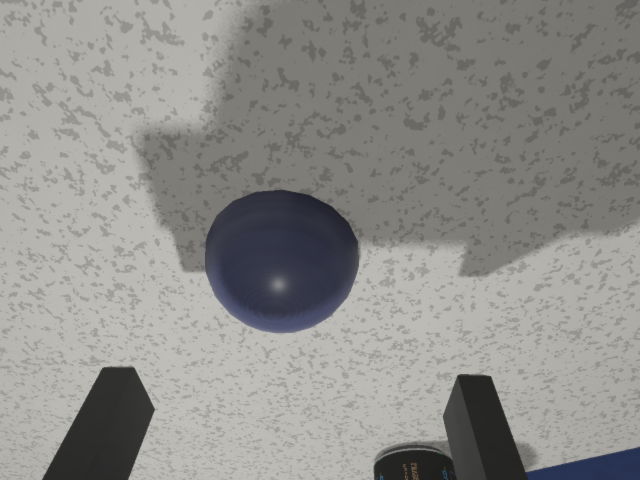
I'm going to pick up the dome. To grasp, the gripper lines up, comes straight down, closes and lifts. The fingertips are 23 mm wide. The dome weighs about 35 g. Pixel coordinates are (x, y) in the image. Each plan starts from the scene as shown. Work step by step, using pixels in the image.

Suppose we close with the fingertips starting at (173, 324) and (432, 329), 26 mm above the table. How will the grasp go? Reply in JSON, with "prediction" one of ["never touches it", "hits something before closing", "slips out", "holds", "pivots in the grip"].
Way in: clear.
The fingers overlap it by 4 mm from their tips.
They meet a corner or a slope.
That's too steep for friction to hold.
Answer: {"prediction": "slips out"}

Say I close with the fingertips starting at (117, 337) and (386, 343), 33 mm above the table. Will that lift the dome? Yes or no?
Way in: clear.
Between the pads: nothing. They close 3 mm short of it.
Answer: No
